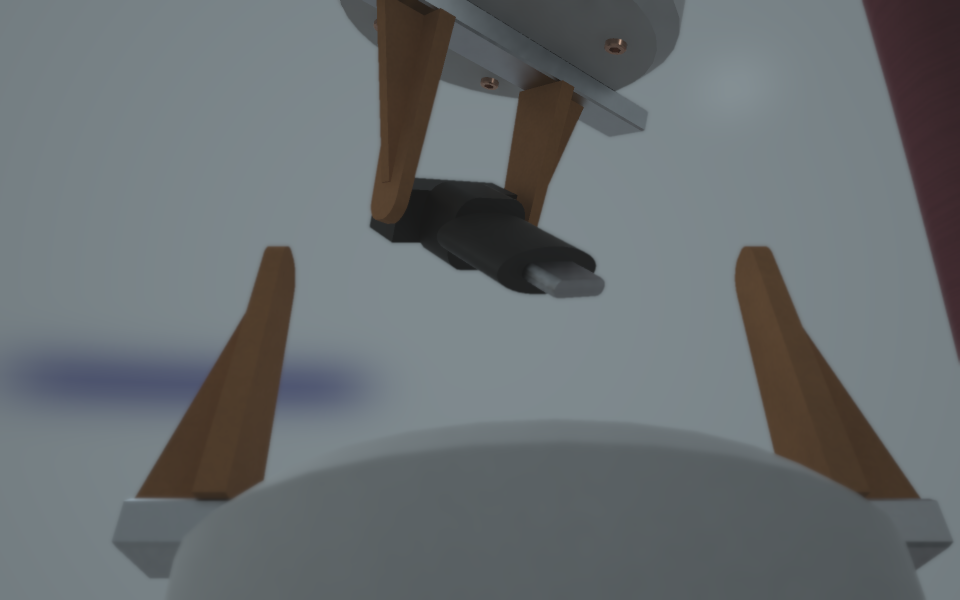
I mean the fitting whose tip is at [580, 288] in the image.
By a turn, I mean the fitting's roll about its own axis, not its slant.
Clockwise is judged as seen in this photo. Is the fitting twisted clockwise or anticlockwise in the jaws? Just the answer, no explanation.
Anticlockwise
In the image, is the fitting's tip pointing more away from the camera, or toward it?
Toward
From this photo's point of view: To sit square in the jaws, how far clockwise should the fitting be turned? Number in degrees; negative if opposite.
15
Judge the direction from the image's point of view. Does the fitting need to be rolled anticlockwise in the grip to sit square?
No
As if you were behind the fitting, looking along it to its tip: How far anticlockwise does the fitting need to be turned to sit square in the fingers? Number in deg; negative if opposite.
15
